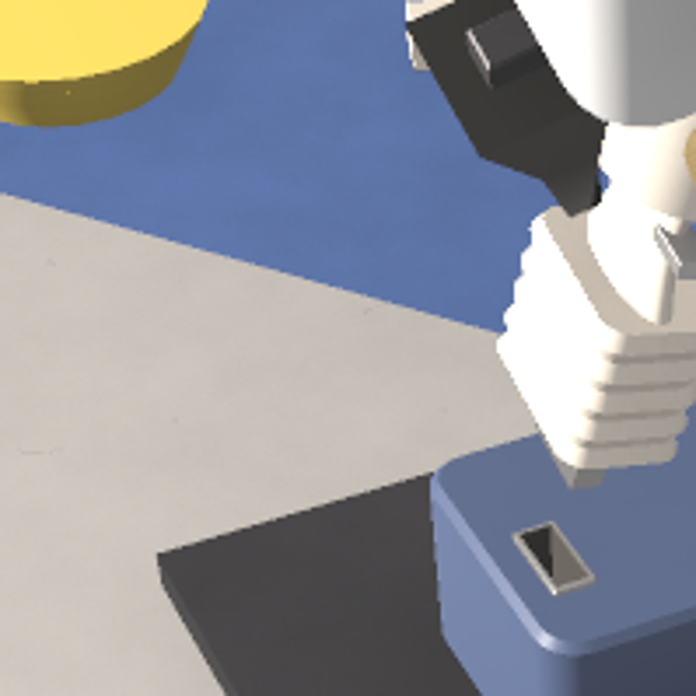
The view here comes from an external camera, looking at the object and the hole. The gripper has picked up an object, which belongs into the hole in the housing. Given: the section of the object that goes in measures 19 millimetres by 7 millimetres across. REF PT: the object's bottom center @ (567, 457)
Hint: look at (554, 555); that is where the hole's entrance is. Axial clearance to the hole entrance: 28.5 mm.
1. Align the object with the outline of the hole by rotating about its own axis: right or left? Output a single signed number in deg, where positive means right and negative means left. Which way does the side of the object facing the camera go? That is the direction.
0.8

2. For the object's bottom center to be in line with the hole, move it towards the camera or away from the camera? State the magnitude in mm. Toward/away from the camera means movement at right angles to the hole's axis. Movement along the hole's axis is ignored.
away, 4 mm

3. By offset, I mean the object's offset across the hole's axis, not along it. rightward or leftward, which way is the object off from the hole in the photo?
rightward

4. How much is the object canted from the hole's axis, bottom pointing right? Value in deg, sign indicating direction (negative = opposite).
-16.1

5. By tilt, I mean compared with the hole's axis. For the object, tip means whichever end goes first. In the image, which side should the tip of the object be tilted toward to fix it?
Right

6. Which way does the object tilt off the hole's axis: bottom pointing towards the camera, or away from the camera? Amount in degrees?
away, 4.2°

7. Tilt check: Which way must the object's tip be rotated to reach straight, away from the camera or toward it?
The tip must be rotated 4.2° toward the camera.

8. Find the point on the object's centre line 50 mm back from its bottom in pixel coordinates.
(632, 259)

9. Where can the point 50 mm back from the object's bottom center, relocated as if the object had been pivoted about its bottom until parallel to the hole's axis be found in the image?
(559, 241)

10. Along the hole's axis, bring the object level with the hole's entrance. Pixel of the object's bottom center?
(570, 566)

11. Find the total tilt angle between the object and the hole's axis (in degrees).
16.6°
